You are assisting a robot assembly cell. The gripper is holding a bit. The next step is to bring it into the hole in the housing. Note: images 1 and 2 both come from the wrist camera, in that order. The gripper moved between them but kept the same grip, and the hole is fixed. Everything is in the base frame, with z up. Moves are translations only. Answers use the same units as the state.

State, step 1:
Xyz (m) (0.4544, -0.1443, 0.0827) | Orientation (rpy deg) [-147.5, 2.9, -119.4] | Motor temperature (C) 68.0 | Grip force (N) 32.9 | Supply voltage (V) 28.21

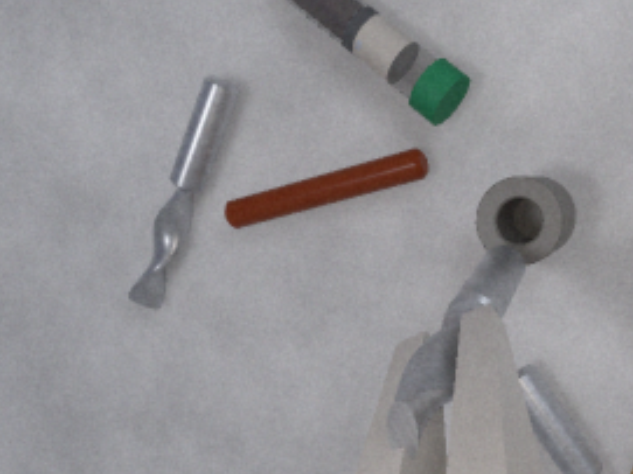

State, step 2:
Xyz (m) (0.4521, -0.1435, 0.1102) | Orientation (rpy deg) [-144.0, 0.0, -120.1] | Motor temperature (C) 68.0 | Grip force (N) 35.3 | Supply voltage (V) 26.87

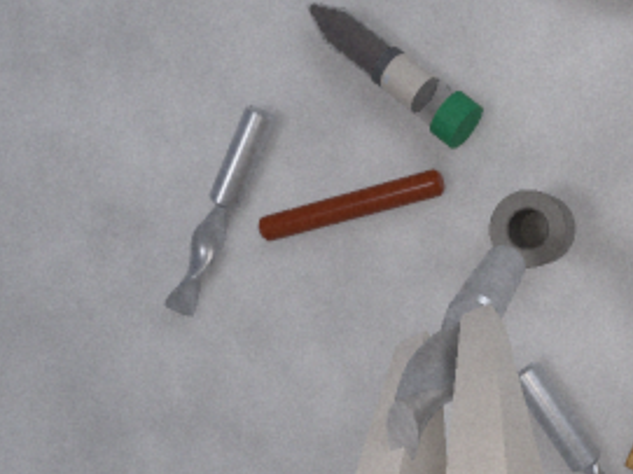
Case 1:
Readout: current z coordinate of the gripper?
0.1102
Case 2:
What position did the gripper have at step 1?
(0.4544, -0.1443, 0.0827)
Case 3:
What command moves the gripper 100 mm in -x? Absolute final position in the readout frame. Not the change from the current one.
(0.3521, -0.1435, 0.1102)
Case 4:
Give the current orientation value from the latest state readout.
[-144.0, 0.0, -120.1]
